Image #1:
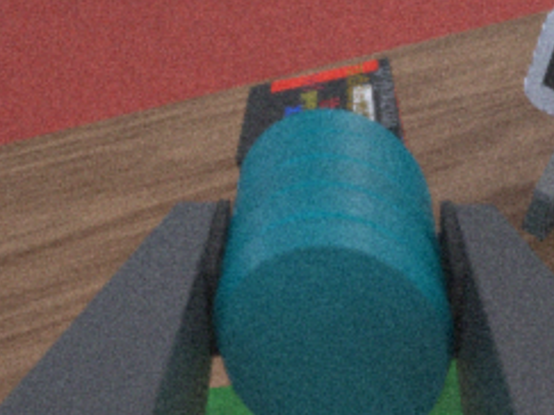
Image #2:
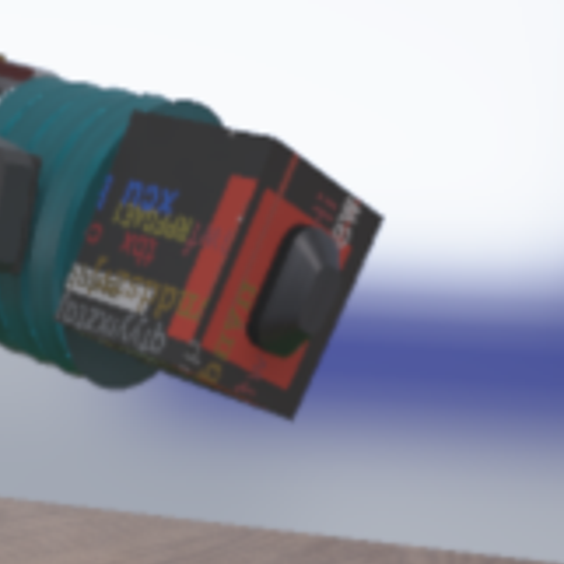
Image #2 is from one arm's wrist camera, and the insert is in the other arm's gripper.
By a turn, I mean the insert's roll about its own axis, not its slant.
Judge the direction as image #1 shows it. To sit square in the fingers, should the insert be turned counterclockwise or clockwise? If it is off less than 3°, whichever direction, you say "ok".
clockwise
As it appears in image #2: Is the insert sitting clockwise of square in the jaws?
yes
